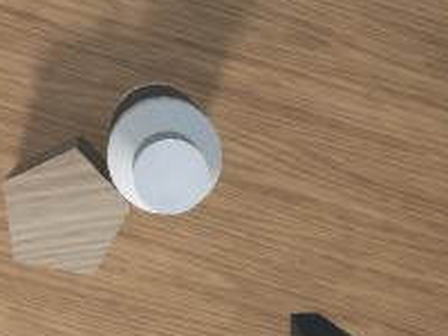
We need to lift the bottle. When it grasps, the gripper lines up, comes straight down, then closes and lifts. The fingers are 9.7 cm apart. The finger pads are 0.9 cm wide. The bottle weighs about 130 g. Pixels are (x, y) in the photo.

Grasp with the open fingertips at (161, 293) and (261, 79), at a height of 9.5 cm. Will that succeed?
No
